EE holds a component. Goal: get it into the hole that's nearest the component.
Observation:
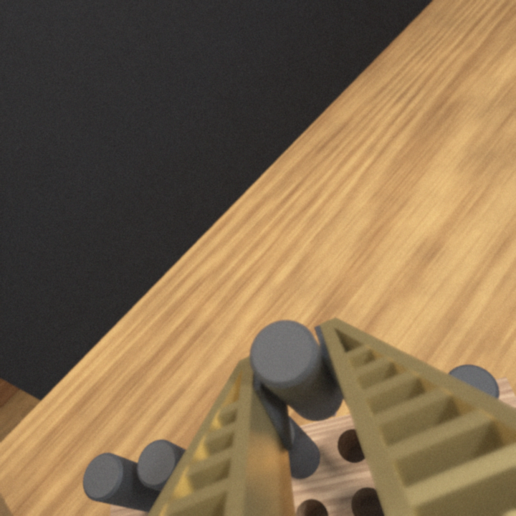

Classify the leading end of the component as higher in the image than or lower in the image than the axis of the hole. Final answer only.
Higher
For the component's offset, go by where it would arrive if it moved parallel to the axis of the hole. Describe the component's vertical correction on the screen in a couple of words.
Move it down
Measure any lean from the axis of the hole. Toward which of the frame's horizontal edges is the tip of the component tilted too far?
Toward the top edge
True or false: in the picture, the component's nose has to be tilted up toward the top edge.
False
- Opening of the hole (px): (353, 445)
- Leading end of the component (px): (333, 413)
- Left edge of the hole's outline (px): (337, 446)
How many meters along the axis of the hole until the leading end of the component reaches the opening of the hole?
Hard to tell from nearly end-on: about 0.0150 to 0.0360 m. A side view would help.
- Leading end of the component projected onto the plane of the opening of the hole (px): (348, 436)
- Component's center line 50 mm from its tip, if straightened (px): (297, 357)
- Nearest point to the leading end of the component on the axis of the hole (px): (339, 424)
